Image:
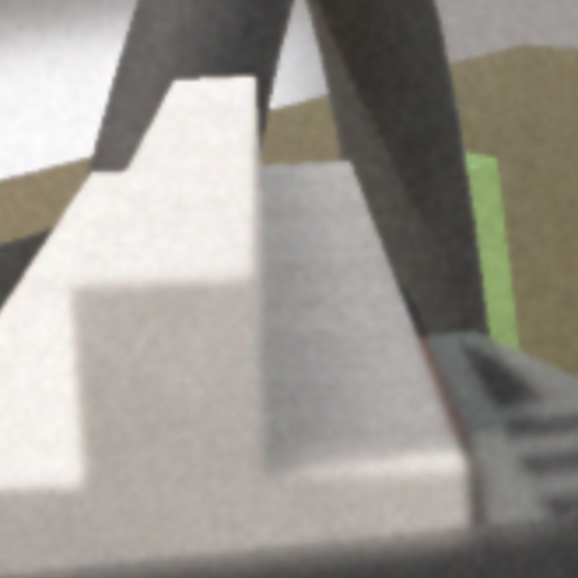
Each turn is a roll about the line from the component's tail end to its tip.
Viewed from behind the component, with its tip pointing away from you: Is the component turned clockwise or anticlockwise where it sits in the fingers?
clockwise
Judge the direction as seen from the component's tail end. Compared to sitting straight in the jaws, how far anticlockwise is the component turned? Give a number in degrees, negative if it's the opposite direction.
-4
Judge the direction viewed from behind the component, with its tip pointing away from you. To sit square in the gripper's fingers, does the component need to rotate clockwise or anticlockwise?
anticlockwise
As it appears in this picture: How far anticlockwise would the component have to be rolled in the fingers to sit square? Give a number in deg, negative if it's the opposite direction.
+4
